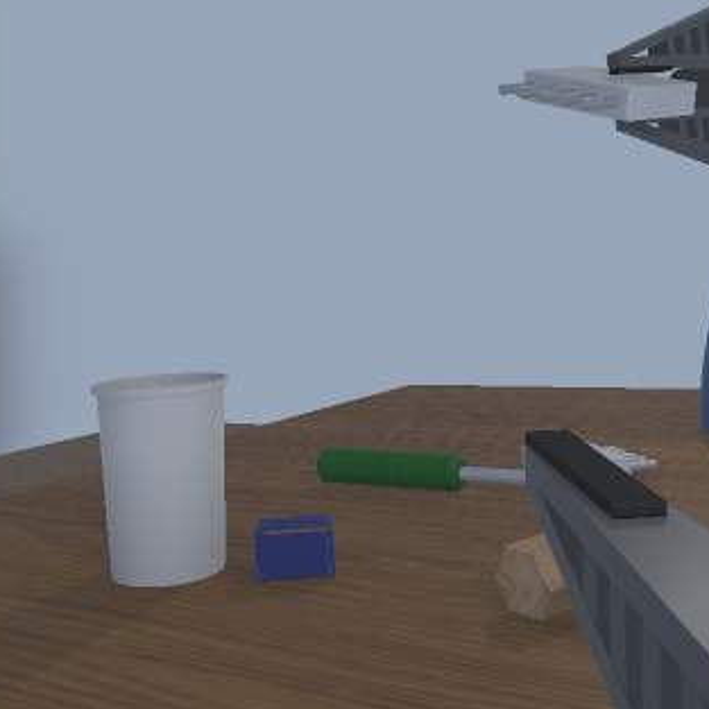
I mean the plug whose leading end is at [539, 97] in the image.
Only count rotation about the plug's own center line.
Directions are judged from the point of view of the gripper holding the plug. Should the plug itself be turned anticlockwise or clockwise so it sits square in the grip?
Clockwise
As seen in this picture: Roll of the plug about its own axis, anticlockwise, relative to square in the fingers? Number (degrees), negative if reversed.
-18
